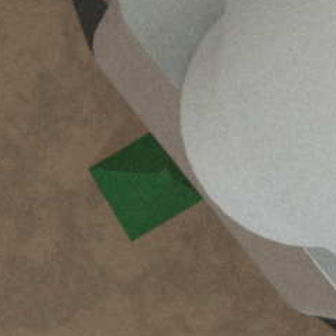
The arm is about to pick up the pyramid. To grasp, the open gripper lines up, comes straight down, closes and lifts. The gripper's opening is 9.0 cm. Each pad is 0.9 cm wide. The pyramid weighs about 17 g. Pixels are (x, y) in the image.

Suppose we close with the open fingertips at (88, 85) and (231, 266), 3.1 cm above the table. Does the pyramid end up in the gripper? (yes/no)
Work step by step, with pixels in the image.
Way in: clear.
The fingers overlap it by 0.8 cm from their tips.
Width at the pads: 1.1 cm
Once gripped, the pads press on it about 25° from head-on.
Weight: about 17 g
Center of mass: (151, 181), 0.0 cm horizontally from the middle of where it's gripped
The pads can hold that.
Answer: yes
